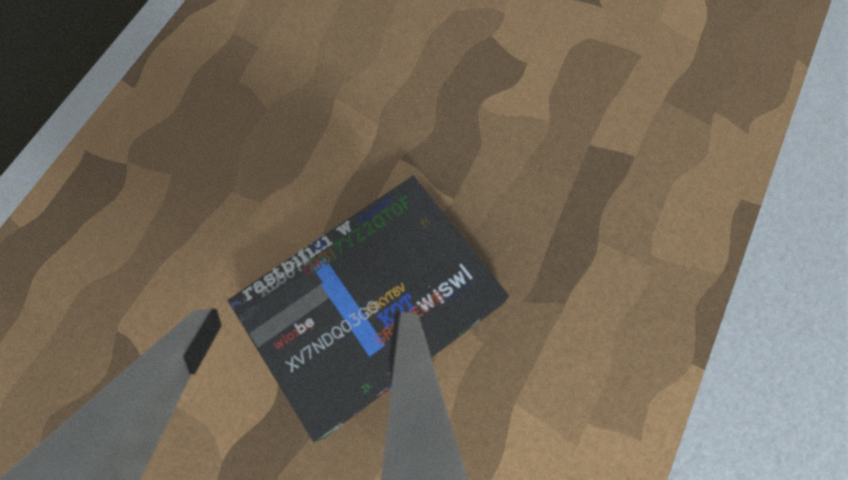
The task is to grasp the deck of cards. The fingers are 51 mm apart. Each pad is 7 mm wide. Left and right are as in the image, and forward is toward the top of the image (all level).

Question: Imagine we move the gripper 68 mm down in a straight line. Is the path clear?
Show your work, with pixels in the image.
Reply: Path of the gripper's tip: [307, 317] to [347, 341]
Height above the table: 68 mm to 0 mm
After 47 mm, a finger hits the deck of cards at [270, 340].
Answer: No.
